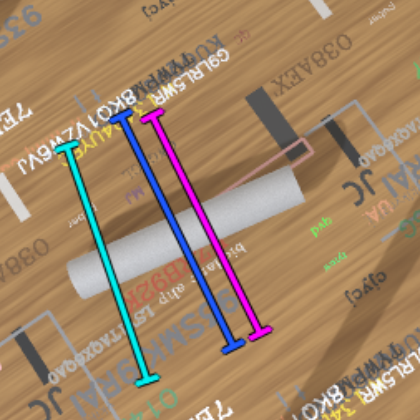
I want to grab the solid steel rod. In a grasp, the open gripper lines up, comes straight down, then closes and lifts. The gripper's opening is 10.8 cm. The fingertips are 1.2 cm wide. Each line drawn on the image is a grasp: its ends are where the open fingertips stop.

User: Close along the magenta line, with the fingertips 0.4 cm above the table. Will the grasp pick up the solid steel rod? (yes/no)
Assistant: yes
